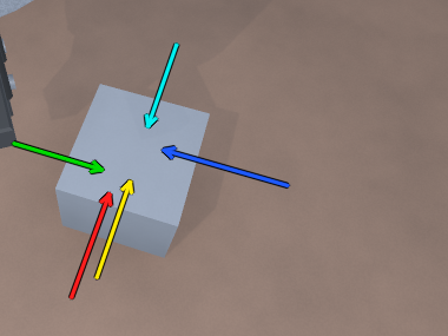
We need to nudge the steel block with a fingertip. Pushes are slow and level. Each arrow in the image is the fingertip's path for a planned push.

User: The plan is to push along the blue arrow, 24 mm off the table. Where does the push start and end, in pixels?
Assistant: From [287, 185] to [164, 150]

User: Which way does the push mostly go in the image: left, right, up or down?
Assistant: left

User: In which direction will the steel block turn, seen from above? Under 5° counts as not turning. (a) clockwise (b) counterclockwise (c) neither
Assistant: b
